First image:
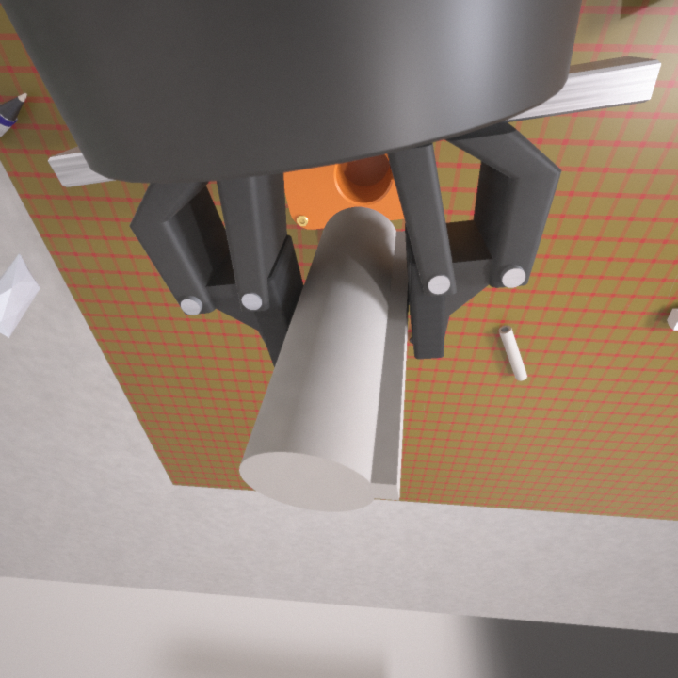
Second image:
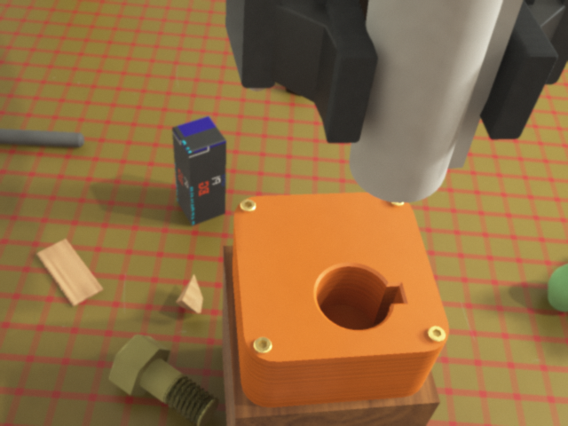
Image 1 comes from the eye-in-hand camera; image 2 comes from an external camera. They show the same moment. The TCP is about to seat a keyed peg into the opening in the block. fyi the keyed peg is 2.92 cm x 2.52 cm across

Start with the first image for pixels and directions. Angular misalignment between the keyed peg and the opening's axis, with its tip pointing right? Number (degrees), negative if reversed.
4
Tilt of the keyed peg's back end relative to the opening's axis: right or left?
left
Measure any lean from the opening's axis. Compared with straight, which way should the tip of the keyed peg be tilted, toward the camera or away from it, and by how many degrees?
Away from the camera, 7°
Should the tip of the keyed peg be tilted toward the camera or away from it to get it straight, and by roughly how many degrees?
Away from the camera, 7°
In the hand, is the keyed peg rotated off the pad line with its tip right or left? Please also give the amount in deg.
right, 6 degrees
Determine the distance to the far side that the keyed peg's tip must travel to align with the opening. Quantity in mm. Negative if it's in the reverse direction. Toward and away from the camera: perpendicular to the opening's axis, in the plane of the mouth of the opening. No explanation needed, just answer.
-1.7
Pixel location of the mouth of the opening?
x=363, y=176
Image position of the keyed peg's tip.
x=359, y=242
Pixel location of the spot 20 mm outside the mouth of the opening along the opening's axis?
x=362, y=190
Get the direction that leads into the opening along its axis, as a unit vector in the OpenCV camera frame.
[0.07, -0.63, 0.77]
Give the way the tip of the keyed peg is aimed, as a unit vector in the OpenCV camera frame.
[0.15, -0.72, 0.68]
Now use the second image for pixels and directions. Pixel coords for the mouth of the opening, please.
x=354, y=295
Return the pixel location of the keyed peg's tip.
x=397, y=163
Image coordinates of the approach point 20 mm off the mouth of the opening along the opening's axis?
x=364, y=260
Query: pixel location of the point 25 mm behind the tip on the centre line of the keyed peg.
x=412, y=96
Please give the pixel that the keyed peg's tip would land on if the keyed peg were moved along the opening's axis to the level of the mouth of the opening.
x=356, y=300
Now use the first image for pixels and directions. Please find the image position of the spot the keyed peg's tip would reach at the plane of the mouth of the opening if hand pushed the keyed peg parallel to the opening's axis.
x=365, y=180
